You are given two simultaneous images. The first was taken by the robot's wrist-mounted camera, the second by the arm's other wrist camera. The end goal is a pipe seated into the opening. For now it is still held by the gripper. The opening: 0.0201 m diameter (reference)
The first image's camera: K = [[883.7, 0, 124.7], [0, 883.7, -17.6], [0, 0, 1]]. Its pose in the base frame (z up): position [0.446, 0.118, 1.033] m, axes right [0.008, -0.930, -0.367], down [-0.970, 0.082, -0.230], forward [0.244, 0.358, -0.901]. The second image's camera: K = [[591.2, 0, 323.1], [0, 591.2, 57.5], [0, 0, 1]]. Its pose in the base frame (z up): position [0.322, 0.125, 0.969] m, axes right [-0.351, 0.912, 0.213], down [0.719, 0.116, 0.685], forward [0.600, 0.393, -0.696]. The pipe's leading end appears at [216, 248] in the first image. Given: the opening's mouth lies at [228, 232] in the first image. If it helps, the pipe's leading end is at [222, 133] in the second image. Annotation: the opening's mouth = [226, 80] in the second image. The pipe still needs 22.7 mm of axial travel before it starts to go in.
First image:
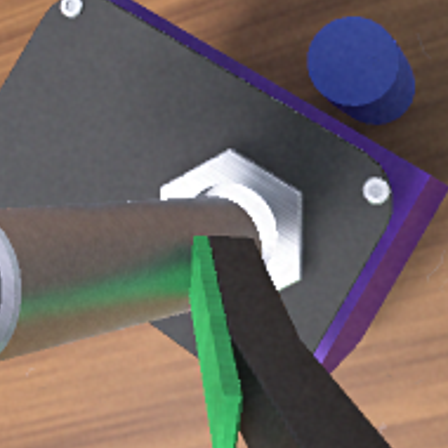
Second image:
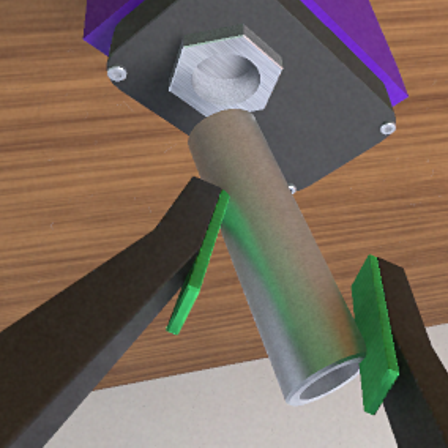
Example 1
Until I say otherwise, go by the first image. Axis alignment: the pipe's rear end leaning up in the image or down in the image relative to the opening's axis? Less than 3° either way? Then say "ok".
ok
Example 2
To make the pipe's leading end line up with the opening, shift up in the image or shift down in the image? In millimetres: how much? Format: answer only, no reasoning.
up, 1 mm
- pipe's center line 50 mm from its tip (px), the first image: [40, 275]
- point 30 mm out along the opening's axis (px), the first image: [199, 247]
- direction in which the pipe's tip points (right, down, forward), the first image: [0.57, 0.17, 0.81]
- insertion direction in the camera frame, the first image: [0.28, 0.18, 0.94]
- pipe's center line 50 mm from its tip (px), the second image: [299, 309]
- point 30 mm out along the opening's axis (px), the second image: [228, 157]
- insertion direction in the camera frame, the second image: [-0.15, -0.63, 0.77]
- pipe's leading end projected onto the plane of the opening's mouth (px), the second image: [221, 77]
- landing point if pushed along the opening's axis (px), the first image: [235, 236]
